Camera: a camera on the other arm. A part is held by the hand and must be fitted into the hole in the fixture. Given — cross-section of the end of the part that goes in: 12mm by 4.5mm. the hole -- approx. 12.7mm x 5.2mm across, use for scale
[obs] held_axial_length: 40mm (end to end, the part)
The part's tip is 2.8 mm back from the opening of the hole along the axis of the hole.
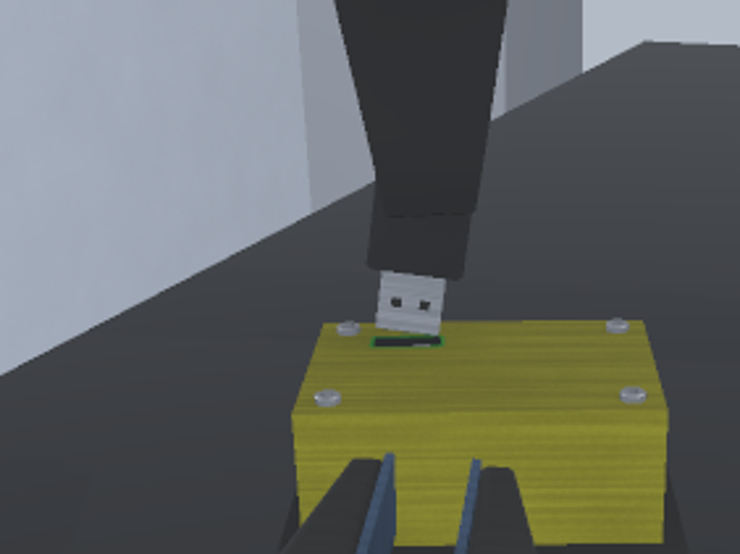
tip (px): (407,328)
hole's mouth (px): (407,341)
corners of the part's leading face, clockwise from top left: (376,320), (438,328), (438,336), (375,328)
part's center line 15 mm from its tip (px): (416,253)
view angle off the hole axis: 70 degrees
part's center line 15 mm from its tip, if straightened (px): (403,252)
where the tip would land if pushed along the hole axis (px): (407,342)

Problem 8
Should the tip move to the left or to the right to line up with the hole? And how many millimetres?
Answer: left, 0.1 mm

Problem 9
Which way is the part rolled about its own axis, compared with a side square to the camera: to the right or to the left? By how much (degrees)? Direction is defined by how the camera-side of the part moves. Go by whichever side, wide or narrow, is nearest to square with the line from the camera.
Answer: right, 1 degree

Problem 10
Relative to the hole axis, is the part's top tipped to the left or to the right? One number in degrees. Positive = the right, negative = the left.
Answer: +9

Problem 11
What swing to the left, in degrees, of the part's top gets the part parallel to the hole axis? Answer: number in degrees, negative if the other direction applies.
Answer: +9
